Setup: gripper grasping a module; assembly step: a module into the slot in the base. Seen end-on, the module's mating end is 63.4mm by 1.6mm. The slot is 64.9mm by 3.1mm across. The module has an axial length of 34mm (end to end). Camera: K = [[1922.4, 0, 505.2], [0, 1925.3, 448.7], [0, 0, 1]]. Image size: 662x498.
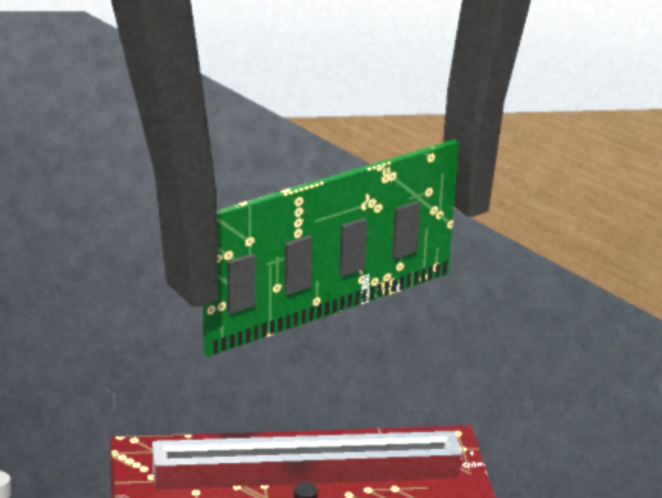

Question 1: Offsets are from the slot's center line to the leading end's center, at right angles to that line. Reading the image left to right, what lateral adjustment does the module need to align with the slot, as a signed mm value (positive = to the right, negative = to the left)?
-3 mm

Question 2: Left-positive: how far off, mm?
-3 mm

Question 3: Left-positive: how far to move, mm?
3 mm

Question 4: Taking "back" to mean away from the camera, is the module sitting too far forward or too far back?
too far forward

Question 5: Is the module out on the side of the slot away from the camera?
No

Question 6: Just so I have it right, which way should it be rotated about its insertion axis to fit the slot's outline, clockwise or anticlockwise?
Clockwise

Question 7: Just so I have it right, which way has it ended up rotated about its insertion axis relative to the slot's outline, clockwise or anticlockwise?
Anticlockwise

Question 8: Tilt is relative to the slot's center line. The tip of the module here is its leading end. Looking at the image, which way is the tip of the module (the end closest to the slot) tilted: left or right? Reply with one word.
right

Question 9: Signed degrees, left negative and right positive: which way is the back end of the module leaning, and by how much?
-2.1°

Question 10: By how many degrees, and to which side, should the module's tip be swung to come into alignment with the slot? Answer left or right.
2.1 degrees, left
